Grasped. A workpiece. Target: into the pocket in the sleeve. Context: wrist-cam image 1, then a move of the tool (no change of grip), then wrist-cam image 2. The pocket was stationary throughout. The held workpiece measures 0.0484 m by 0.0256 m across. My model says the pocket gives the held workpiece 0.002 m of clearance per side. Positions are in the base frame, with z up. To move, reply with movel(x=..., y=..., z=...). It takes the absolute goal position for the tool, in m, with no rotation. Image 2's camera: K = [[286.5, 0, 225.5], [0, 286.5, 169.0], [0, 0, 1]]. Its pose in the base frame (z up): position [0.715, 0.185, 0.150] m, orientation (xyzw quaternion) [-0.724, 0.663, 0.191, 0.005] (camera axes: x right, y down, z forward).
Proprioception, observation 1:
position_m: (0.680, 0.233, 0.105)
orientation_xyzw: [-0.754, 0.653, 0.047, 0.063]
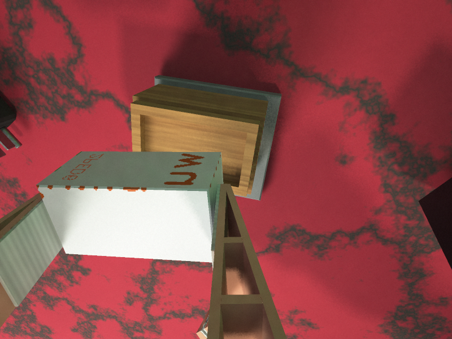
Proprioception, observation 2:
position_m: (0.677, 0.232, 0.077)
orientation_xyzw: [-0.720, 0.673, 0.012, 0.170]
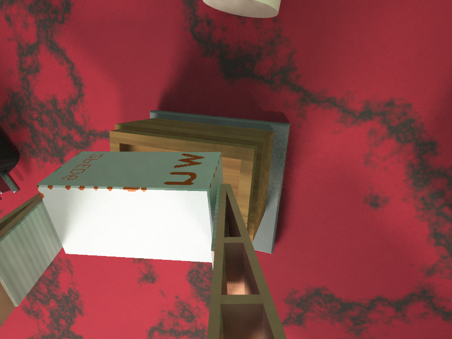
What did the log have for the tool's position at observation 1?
(0.680, 0.233, 0.105)

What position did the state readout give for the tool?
(0.677, 0.232, 0.077)

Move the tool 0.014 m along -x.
movel(x=0.663, y=0.232, z=0.077)
